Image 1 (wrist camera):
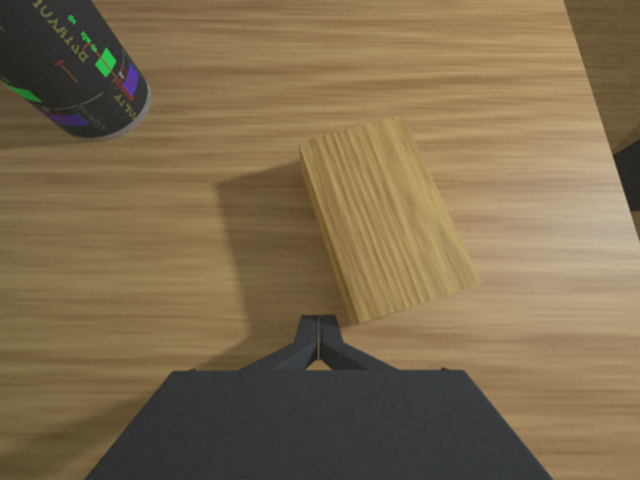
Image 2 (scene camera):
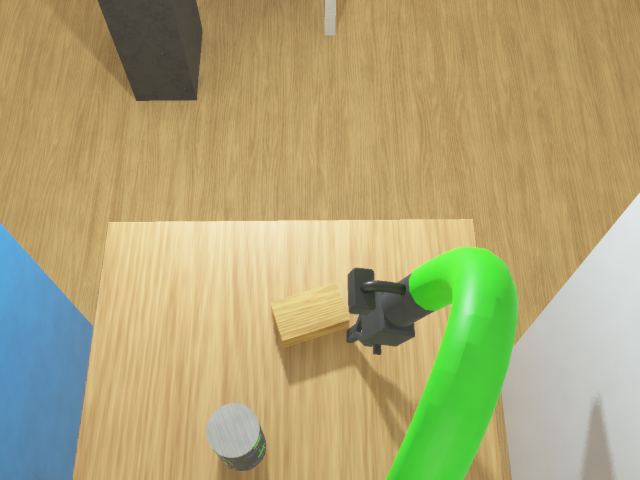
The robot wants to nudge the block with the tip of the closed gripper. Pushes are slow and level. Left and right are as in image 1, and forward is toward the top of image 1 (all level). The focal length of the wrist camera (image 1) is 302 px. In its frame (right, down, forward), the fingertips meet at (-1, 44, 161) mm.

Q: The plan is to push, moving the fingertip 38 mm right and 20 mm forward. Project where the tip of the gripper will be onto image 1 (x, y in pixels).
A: (386, 285)

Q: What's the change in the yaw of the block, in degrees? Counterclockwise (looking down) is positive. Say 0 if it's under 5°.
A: 24

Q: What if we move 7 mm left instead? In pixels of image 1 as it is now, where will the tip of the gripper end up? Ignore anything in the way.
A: (305, 323)

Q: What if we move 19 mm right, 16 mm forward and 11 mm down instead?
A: (351, 294)

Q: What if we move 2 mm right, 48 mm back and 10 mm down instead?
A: (322, 419)
